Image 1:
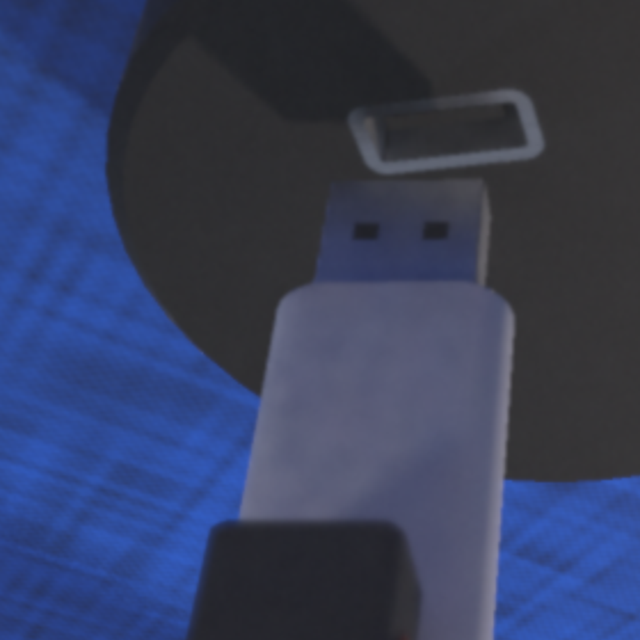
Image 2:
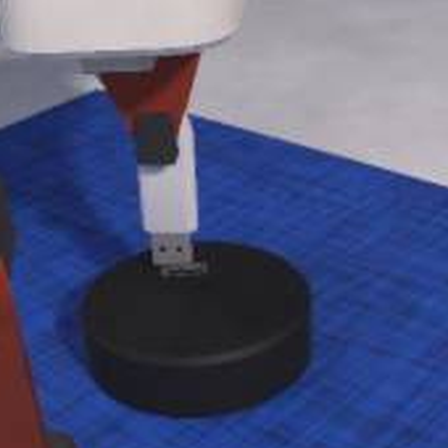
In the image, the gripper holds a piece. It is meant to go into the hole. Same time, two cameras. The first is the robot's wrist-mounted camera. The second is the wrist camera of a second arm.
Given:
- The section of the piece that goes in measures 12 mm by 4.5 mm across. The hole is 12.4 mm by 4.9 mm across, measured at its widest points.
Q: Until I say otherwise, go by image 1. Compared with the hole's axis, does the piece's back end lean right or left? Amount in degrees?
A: Right, 1°
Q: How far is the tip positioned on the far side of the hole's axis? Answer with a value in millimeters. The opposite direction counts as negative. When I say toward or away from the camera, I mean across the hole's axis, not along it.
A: 3
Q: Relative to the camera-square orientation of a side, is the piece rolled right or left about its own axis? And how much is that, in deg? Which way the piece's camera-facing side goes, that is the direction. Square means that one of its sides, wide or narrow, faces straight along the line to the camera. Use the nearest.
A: Left, 13°
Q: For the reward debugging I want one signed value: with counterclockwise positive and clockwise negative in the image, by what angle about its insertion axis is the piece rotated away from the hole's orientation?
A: -8°
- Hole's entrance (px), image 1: [446, 132]
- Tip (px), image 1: [412, 198]
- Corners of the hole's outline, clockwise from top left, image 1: [362, 118], [515, 100], [529, 146], [381, 163]
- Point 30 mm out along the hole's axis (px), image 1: [406, 436]
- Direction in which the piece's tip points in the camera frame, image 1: [-0.02, -0.80, 0.59]
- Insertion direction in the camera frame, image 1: [0.00, -0.80, 0.59]
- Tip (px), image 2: [173, 261]
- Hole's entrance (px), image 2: [183, 269]
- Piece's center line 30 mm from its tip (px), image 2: [166, 174]
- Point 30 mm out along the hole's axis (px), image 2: [176, 184]
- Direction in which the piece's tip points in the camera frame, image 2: [0.04, 0.89, 0.45]
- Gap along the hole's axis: 5 mm
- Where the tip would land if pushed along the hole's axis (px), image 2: [174, 274]
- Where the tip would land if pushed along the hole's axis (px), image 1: [418, 158]
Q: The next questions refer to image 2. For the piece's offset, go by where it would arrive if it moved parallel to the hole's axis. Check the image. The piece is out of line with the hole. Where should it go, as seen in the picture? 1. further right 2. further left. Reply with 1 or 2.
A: 1
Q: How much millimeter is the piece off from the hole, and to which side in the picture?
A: 3 mm to the left
